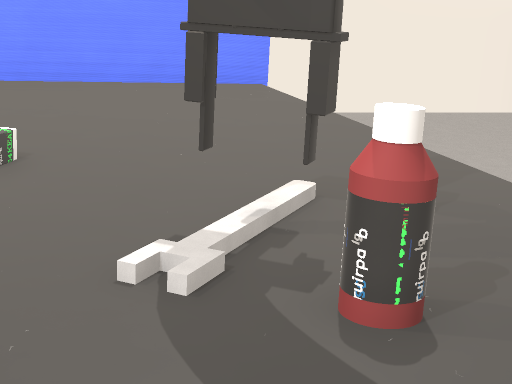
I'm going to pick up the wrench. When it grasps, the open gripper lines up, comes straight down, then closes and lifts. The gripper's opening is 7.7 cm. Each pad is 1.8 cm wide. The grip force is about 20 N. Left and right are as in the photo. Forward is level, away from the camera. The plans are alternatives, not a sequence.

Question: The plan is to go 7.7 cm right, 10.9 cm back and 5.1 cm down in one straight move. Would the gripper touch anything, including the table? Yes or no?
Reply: Yes

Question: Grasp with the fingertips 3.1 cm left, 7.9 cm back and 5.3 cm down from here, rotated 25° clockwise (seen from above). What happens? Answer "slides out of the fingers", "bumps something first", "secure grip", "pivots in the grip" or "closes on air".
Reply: bumps something first

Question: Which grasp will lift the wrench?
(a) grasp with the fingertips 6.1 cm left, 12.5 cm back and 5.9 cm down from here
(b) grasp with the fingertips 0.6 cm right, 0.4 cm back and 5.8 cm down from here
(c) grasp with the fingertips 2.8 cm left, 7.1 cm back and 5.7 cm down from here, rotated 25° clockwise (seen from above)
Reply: (b)

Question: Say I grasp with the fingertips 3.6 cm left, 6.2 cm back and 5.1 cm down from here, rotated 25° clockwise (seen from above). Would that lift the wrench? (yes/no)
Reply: no

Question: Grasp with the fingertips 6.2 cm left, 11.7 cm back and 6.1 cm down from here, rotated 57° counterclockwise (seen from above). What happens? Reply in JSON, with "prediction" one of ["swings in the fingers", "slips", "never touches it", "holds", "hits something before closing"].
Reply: {"prediction": "hits something before closing"}

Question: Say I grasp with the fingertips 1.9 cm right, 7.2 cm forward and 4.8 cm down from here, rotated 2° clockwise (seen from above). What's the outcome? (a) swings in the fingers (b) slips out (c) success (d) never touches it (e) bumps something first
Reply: d

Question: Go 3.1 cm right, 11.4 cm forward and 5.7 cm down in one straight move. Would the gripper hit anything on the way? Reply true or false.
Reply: false

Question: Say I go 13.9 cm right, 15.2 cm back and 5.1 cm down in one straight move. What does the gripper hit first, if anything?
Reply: The bottle

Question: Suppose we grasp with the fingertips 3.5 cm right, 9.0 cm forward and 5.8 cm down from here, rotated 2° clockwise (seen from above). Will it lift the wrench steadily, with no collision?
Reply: No

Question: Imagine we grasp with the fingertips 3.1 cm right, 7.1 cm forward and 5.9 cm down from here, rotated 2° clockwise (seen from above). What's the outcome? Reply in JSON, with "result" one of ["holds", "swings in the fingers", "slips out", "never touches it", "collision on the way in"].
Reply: {"result": "swings in the fingers"}
